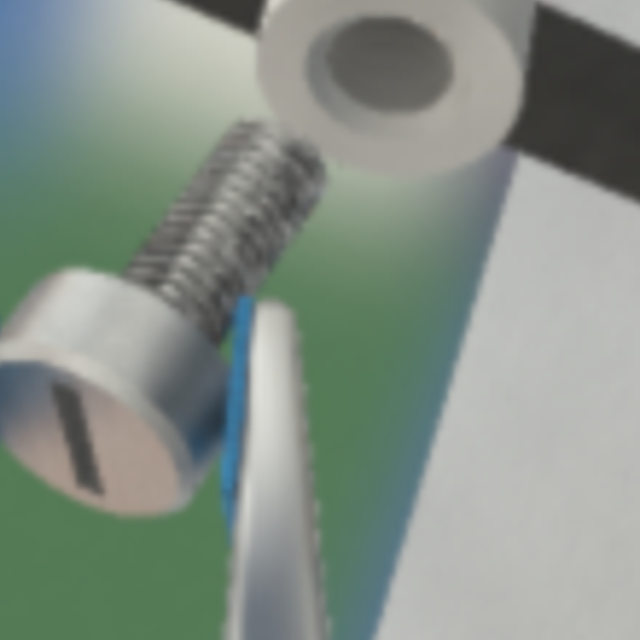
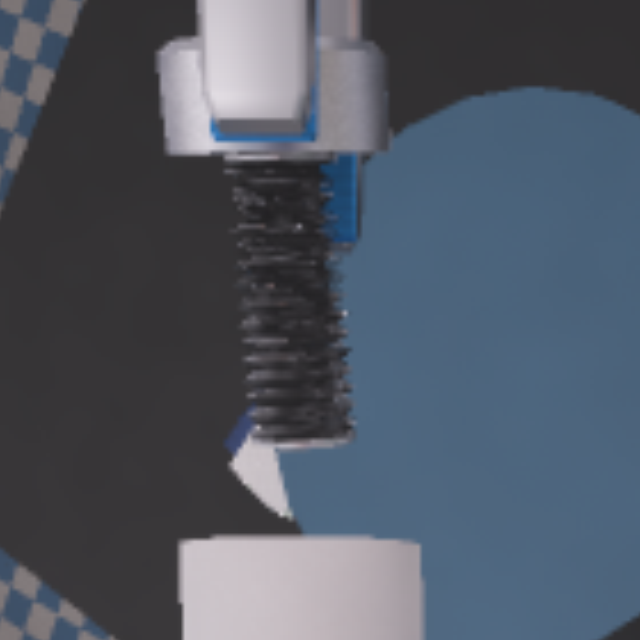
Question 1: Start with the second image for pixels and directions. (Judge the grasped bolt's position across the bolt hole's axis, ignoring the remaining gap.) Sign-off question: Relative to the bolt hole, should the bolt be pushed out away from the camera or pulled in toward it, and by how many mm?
Out away from the camera, 6.7 mm

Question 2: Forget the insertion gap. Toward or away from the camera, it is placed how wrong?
Too much toward the camera

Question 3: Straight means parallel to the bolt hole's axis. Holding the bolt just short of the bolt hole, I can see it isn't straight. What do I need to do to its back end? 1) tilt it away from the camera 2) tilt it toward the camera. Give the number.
1

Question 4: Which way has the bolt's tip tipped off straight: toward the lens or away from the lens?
Away from the lens, by 16.3°.

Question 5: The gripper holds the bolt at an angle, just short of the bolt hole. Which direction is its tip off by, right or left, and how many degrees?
Right, 3.3 degrees

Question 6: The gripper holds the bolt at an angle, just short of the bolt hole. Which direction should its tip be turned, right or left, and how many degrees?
Left, 3.3 degrees

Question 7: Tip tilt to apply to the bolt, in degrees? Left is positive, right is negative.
+3.3°
